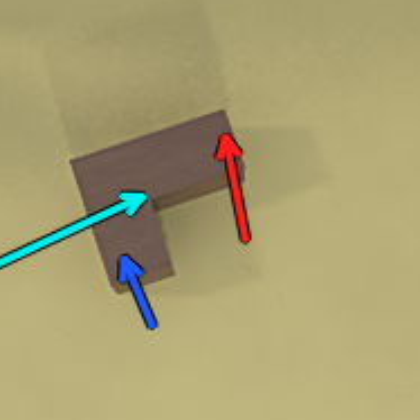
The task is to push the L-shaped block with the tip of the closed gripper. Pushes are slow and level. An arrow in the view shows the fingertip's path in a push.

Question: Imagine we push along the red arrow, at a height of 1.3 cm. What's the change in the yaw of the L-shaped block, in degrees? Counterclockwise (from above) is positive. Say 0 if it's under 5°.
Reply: 28
